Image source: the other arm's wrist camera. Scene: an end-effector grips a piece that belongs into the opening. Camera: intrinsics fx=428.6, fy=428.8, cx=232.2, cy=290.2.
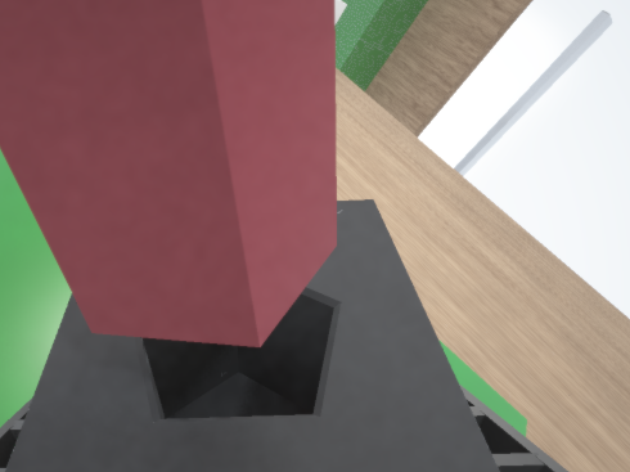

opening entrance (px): (234,332)
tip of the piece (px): (208,265)
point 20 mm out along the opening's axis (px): (229,230)
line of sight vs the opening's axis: 41°
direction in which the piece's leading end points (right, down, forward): [0.16, 0.78, 0.61]
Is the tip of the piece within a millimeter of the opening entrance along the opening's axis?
no
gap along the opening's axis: 14 mm
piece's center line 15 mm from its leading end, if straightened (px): (198,165)
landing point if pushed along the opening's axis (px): (215,333)
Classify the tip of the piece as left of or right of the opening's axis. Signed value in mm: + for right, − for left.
-3
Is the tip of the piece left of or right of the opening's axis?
left
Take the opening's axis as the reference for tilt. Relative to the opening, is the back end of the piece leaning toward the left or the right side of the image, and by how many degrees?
Toward the left side, 6 degrees
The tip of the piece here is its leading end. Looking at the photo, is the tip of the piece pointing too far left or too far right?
It's pointing too far right.
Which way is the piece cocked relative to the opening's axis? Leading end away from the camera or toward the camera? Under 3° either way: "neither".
toward
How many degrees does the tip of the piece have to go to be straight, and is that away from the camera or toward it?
6°, away from the camera
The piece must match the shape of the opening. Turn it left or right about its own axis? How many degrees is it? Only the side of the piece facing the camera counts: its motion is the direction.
right, 15°
